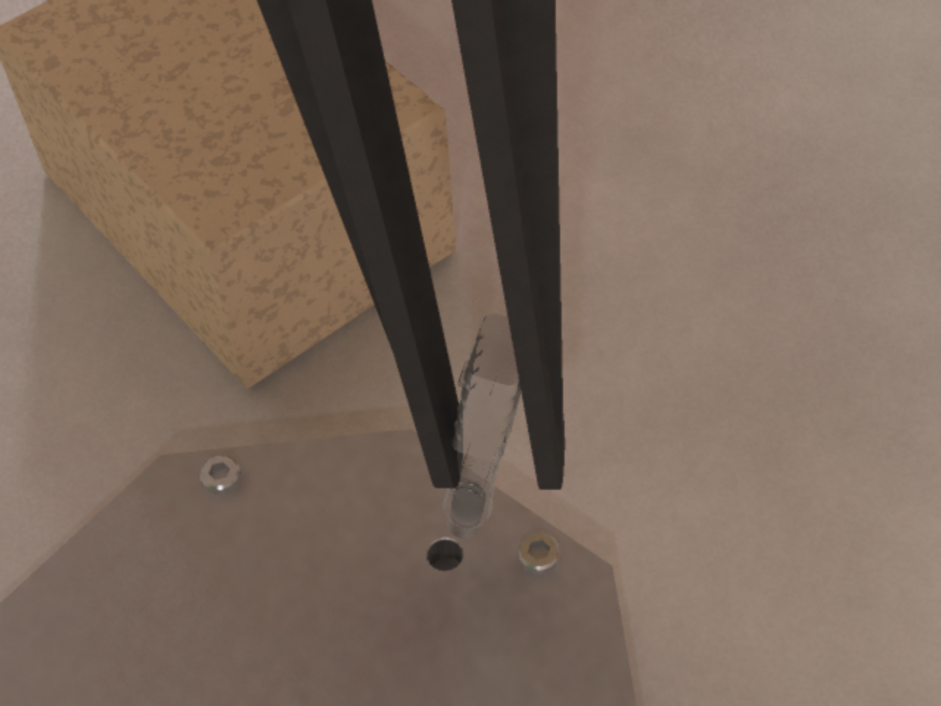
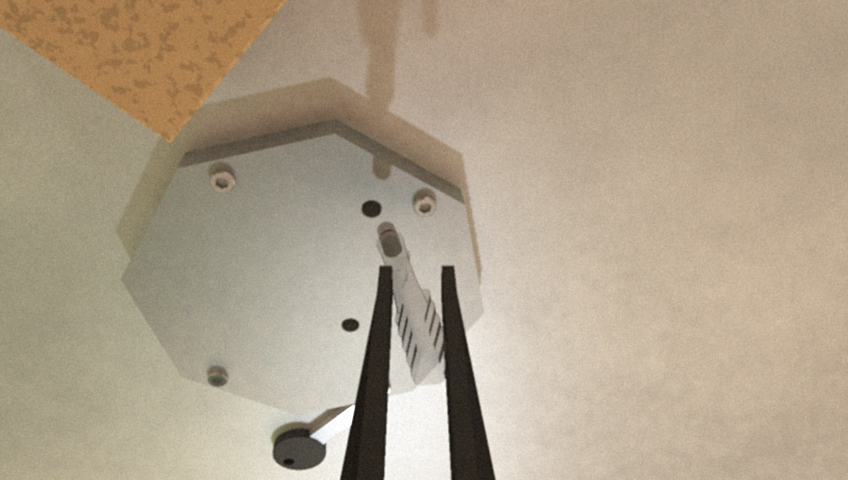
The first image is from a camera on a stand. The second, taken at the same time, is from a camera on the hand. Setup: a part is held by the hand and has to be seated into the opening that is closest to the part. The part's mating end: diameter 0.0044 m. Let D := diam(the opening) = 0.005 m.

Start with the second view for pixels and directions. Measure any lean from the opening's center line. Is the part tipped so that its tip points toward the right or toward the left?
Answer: Its tip points toward the left.
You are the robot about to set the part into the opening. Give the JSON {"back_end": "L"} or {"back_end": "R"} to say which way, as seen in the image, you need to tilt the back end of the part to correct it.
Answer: {"back_end": "L"}
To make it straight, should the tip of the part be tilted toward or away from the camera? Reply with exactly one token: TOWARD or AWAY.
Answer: AWAY
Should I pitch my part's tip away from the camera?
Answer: Yes.
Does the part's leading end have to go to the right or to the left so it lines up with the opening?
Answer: left
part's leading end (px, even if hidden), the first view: (463, 525)
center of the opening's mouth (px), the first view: (444, 554)
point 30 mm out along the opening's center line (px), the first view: (431, 438)
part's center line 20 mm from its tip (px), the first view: (478, 455)
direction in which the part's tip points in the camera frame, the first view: [-0.10, 0.54, 0.84]
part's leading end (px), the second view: (385, 228)
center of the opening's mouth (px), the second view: (371, 209)
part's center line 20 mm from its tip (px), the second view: (403, 282)
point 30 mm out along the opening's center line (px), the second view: (375, 284)
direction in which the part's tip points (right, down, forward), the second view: [-0.24, -0.59, 0.77]
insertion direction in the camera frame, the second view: [-0.10, -0.57, 0.82]
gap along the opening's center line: 8.7 mm
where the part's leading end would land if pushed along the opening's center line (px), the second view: (383, 209)
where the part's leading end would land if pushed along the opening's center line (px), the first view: (466, 556)
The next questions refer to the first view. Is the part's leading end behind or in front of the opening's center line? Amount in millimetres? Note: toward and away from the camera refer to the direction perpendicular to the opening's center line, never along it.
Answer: 0.7 mm in front
